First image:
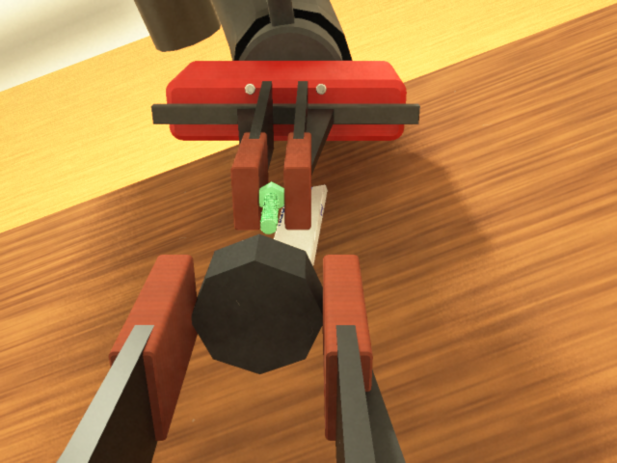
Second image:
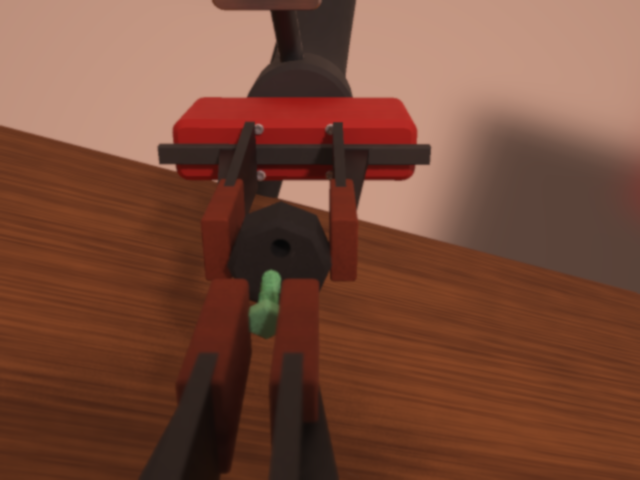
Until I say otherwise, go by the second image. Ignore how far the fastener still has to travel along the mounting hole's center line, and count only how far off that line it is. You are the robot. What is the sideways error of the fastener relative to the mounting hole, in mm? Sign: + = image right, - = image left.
-1.2 mm

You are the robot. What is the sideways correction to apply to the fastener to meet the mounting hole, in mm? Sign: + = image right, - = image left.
+1.2 mm

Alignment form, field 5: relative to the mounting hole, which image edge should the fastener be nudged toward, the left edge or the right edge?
Right edge
